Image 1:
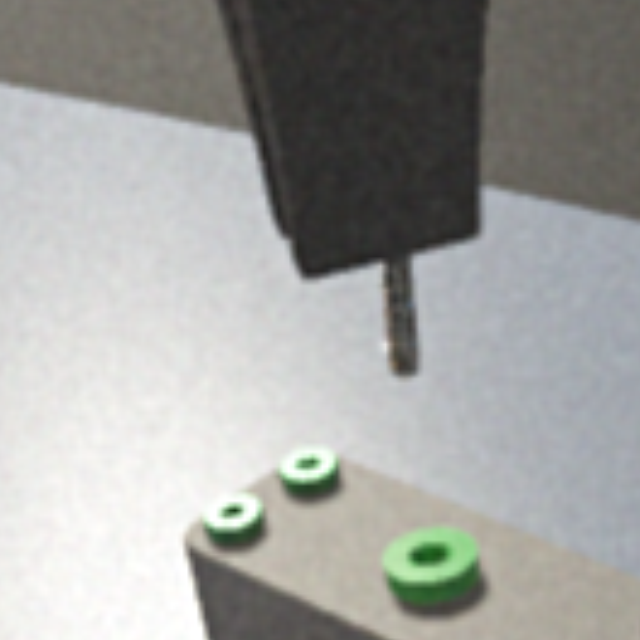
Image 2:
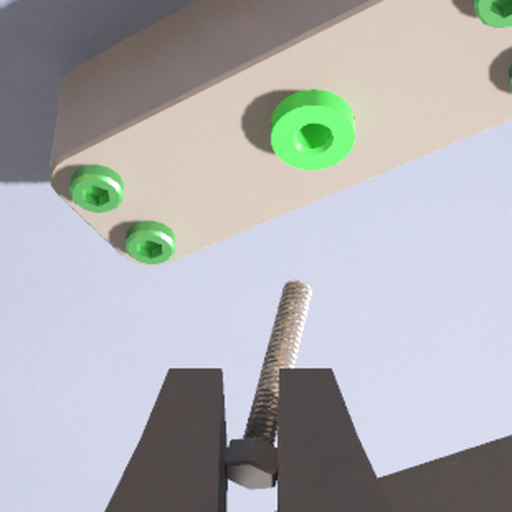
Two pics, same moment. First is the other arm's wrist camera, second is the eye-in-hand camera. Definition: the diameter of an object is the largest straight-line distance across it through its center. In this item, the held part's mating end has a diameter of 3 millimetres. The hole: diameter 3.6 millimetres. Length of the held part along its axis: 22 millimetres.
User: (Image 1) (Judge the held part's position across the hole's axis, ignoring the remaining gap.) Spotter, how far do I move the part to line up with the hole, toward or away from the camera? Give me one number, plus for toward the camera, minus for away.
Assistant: -2.0 mm
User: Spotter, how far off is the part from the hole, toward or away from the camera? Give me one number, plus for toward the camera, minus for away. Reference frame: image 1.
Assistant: +2.0 mm
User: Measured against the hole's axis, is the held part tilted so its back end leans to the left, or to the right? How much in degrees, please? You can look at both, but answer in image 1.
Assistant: right, 3°
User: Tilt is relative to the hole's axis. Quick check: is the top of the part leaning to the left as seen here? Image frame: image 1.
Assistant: No.
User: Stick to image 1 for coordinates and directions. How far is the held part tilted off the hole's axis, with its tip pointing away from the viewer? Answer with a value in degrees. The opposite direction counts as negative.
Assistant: 12
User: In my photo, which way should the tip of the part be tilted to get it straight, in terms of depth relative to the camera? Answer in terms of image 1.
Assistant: Toward the camera
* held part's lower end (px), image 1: (404, 369)
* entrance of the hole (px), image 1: (430, 554)
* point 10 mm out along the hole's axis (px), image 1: (416, 465)
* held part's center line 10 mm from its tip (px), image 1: (397, 281)
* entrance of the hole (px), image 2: (313, 138)
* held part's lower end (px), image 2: (298, 288)
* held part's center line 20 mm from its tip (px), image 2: (253, 460)
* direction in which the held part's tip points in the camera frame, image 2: [0.21, -0.85, 0.48]
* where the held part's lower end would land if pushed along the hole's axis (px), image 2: (295, 138)
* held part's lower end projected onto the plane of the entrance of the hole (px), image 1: (434, 565)
